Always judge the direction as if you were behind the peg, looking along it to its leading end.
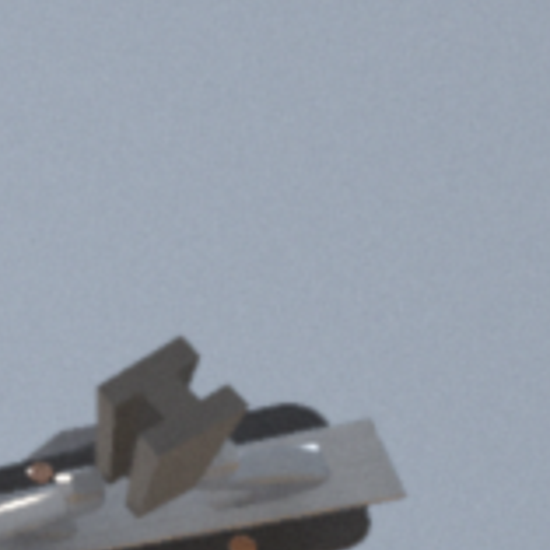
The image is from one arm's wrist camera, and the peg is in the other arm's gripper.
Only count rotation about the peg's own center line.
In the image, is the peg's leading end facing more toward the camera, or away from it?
toward
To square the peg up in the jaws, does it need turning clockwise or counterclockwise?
counterclockwise
